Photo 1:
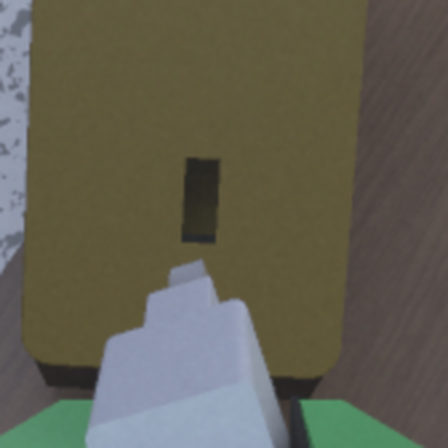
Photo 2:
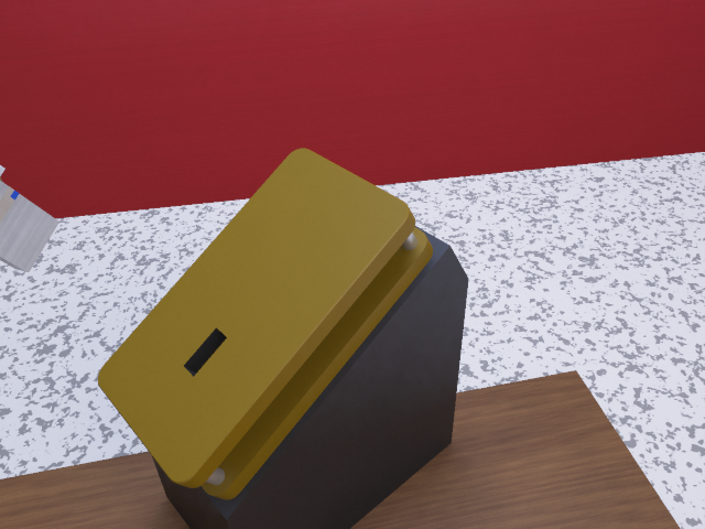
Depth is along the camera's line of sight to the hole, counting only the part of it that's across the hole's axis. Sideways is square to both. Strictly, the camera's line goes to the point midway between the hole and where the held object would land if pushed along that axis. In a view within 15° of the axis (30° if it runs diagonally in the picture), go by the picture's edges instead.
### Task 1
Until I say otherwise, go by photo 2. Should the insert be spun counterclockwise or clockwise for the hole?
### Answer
Clockwise
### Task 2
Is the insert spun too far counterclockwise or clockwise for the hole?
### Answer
Counterclockwise
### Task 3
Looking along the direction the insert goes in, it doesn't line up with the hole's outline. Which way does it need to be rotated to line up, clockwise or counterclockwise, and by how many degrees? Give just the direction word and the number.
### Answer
clockwise 20.9
